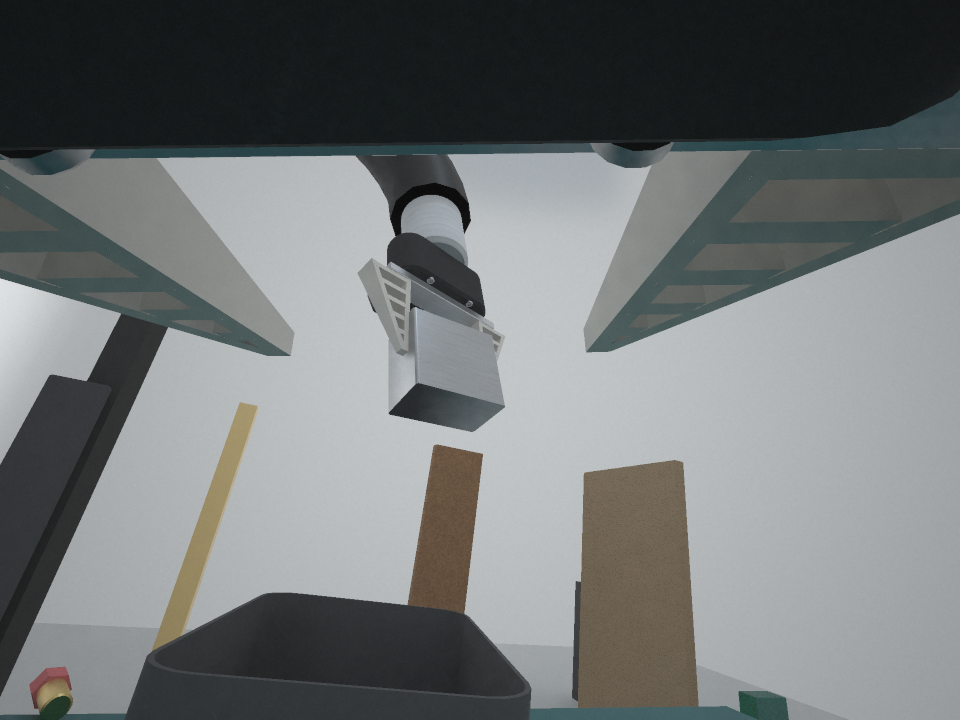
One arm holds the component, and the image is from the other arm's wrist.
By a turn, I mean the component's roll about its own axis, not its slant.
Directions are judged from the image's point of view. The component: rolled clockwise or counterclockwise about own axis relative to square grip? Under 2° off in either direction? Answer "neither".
counterclockwise
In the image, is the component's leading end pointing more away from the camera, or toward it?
toward
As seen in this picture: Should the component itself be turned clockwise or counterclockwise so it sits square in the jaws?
clockwise
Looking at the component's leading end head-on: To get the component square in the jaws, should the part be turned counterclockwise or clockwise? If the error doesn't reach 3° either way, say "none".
clockwise
